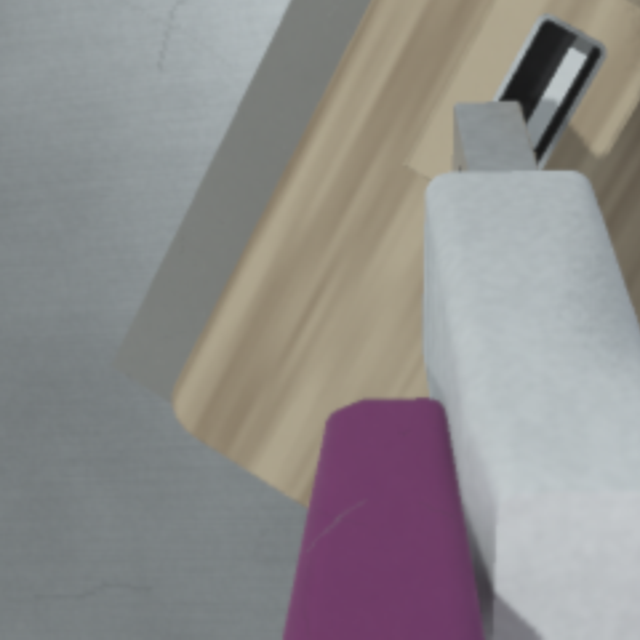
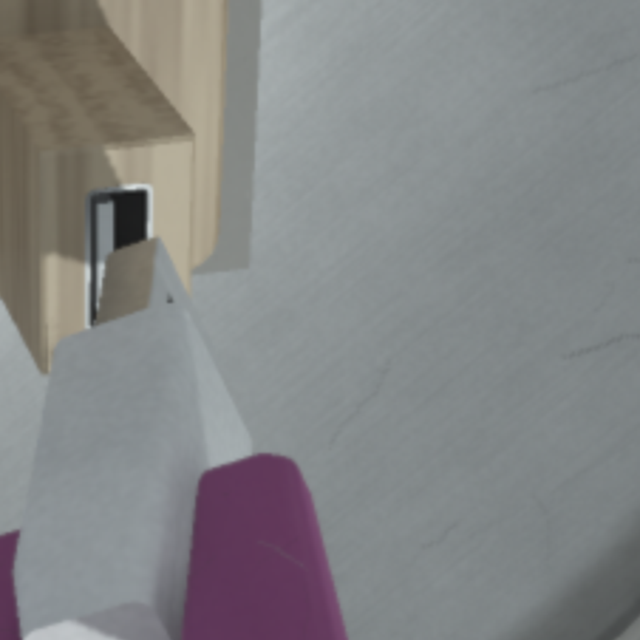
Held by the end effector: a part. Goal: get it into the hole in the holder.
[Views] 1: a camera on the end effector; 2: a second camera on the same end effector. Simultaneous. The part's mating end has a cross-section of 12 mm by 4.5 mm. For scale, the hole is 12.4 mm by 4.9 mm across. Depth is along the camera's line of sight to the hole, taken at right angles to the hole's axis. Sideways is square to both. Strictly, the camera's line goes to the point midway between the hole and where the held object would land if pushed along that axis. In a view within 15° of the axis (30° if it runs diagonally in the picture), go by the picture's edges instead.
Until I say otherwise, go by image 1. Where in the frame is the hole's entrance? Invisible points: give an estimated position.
(535, 102)
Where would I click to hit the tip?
(484, 179)
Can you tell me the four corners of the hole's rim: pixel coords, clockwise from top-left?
(545, 16), (604, 50), (526, 185), (469, 152)
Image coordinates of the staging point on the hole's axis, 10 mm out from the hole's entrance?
(504, 146)
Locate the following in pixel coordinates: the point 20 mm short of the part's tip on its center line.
(520, 333)
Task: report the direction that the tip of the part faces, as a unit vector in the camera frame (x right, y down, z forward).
[0.00, -0.38, 0.93]
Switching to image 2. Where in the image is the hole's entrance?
(118, 259)
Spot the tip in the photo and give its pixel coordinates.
(163, 307)
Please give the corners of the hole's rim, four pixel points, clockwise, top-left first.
(90, 194), (148, 187), (145, 322), (89, 330)
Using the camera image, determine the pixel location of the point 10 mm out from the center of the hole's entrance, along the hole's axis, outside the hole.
(155, 316)
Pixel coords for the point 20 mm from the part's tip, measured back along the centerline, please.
(146, 457)
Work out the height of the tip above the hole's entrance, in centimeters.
1.22
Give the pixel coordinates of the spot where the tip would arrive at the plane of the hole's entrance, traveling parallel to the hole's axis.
(118, 238)
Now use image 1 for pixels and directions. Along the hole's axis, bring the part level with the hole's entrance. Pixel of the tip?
(524, 122)
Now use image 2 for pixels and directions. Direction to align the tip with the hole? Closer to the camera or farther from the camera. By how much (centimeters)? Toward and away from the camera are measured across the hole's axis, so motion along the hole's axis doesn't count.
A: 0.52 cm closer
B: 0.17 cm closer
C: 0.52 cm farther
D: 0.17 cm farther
D
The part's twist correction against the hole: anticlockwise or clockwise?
The twist correction is clockwise.
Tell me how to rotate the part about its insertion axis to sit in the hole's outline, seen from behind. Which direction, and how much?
Clockwise, 25 degrees
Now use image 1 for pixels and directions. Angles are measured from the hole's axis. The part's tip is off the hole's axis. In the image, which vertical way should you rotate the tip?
Down
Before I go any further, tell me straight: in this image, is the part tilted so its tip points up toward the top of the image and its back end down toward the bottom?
Yes
